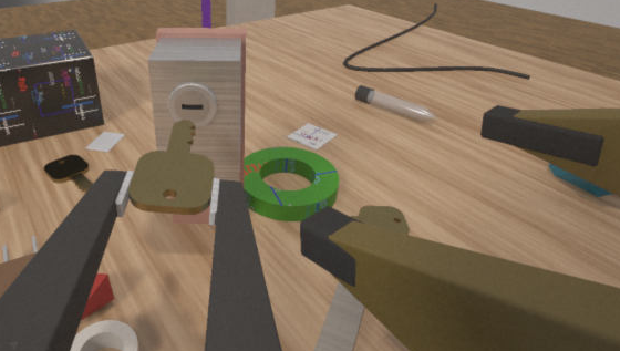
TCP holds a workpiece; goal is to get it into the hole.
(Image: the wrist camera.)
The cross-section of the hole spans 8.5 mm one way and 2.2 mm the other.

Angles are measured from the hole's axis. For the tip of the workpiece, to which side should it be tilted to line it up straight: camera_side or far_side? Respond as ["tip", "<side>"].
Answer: ["tip", "far_side"]
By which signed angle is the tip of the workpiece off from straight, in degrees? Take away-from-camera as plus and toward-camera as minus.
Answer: -6°
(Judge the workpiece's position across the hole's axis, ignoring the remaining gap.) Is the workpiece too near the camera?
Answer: Yes
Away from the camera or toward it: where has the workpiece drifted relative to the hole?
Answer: Toward it
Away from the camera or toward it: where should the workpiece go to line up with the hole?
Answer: Away from it
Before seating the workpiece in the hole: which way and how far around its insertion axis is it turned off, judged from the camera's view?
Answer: clockwise 5°
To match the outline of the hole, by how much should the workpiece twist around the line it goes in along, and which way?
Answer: Anticlockwise, 5°.
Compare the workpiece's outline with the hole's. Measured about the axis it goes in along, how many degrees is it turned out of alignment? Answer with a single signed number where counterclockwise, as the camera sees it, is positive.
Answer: -5 degrees
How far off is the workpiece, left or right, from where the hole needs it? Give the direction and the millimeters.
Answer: 0.8 mm left
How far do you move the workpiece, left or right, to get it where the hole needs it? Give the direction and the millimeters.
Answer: 0.8 mm right
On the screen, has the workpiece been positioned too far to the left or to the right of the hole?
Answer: It has been positioned too far to the left.
